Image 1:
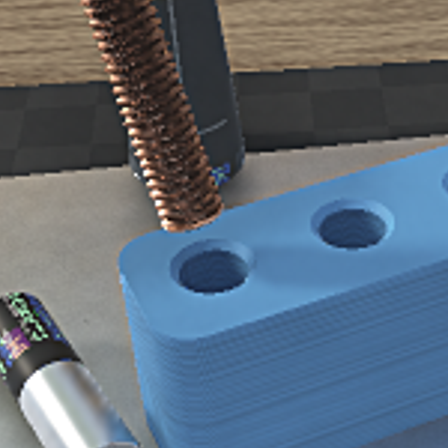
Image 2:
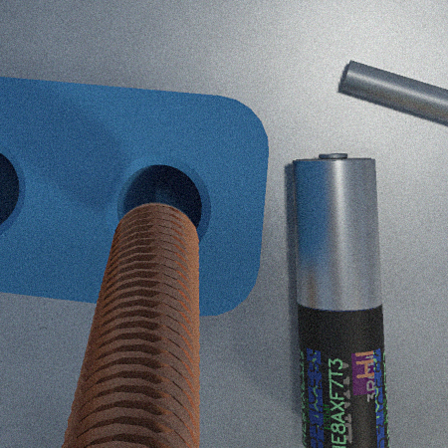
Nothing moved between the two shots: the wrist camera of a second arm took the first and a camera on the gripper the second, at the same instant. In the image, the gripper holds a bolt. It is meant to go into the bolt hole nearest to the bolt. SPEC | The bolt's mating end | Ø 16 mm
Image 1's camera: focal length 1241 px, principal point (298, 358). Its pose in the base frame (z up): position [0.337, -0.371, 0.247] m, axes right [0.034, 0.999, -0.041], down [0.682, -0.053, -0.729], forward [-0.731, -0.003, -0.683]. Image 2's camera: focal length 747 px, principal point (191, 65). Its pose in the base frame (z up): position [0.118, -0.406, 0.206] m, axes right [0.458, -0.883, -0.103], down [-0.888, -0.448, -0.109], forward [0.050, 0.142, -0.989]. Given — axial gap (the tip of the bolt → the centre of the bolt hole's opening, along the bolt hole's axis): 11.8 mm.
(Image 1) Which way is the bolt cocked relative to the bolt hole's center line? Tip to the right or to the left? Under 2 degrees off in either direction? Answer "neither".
Right

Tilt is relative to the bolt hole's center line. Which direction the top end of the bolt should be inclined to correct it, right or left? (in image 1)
It should be inclined to the right.

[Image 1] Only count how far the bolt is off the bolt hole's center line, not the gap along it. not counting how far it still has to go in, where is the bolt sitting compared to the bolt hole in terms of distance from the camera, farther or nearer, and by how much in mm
farther, 3.9 mm

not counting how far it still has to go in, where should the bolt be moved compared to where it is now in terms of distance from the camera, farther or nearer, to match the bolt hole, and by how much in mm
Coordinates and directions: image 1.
nearer, 3.9 mm

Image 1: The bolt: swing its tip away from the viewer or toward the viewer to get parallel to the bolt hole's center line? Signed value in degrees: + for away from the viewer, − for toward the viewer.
16.7
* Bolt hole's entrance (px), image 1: (212, 265)
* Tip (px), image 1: (194, 219)
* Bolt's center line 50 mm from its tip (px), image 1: (122, 18)
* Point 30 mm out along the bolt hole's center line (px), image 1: (201, 163)
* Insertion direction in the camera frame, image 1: [0.04, 0.73, 0.68]
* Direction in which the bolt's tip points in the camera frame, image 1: [0.28, 0.85, 0.45]
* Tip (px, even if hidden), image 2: (155, 240)
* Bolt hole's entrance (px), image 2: (157, 208)
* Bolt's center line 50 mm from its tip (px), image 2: (133, 434)
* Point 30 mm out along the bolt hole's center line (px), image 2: (130, 223)
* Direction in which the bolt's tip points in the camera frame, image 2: [0.01, -0.23, 0.97]
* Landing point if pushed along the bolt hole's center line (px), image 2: (164, 233)
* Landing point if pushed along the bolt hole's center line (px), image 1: (199, 257)
